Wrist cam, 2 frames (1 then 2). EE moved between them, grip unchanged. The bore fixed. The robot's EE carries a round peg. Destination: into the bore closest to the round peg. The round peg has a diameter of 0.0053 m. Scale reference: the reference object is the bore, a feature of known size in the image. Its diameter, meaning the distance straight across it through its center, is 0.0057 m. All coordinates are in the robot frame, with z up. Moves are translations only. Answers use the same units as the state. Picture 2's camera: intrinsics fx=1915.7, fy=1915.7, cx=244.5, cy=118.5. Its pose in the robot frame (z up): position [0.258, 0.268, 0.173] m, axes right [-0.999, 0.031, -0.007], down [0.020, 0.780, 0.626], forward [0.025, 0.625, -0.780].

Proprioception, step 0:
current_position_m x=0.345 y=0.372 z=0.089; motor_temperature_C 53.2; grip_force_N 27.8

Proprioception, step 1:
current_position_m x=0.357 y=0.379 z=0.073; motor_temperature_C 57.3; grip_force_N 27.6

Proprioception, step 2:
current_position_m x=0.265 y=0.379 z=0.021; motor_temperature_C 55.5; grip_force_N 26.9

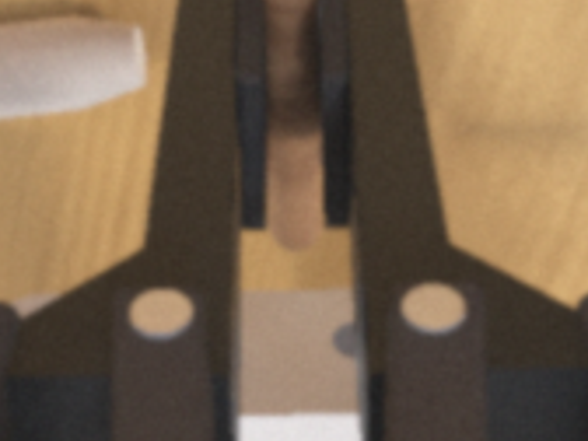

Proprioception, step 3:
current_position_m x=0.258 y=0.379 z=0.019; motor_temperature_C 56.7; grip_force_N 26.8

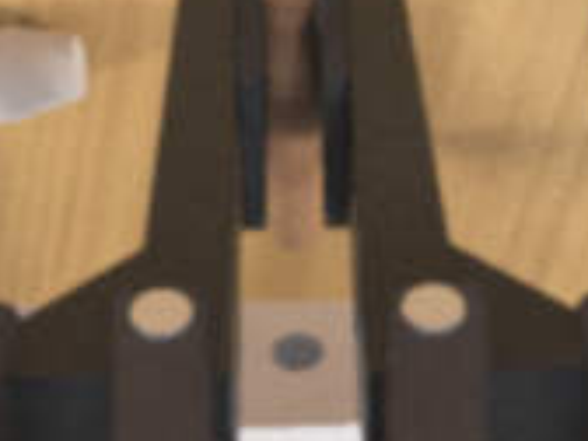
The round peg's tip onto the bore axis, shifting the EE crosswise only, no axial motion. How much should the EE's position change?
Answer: x=0.000 y=0.000 z=0.004

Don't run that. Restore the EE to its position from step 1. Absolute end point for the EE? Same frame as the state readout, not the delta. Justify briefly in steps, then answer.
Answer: Now at x=0.258 y=0.379 z=0.019
Move by x=0.099 y=0.000 z=0.054
x: 0.258 + 0.099 = 0.357
y: 0.379 + 0.000 = 0.379
z: 0.019 + 0.054 = 0.073
So: x=0.357 y=0.379 z=0.073
